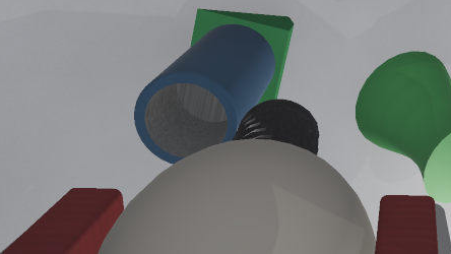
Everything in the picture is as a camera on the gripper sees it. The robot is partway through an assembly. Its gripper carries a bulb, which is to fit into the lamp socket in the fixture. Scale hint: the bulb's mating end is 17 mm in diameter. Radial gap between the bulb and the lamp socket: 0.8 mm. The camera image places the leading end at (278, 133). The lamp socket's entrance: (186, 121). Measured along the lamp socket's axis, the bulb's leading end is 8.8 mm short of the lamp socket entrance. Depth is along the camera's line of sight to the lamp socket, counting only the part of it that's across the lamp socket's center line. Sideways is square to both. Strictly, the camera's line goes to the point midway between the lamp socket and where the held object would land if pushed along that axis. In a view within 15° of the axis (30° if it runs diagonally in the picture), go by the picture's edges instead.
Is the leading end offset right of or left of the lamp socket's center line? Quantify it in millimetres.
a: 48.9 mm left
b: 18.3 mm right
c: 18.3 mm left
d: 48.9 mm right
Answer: b
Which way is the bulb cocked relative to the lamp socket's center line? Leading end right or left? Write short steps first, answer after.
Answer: Leading end at (278, 133)
30 mm back along its center line: (254, 236)
If it were straight, that would be at (234, 235)
The difference has a component of 17.1 px right
At about 6.57 px/mm, that's 17.1 / 6.57 = 2.6 mm
Its tail end leans asin(2.6 / 30) = 5° that way, so its leading end points left
Answer: left
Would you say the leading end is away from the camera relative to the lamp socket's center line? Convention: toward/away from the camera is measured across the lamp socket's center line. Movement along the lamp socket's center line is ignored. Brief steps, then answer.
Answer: Leading end at (278, 133), lamp socket at (186, 121)
Gap along the axis ≈ 8.8 mm
Pushed straight in, it lands at (287, 114)
Its miss has a component of 55.9 px toward the camera
Scale that way ≈ 4.05 px/mm
Offset = 55.9 / 4.05 = 13.8 mm
Answer: no
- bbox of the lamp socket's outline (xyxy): [144, 83, 227, 157]
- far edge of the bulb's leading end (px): (260, 162)
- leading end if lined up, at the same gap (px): (169, 141)
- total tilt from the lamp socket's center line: 6 degrees
